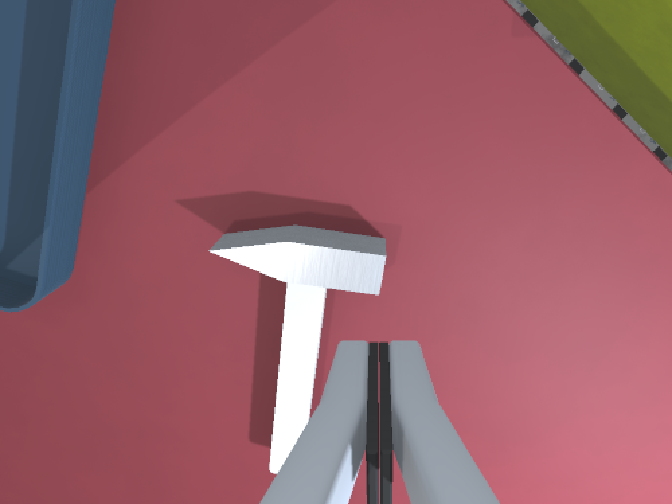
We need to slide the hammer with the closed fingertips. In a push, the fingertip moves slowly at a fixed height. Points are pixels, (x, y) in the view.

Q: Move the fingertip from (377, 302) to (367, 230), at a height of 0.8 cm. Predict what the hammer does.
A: It slides, and turns counterclockwise by about 35° (seen from above).
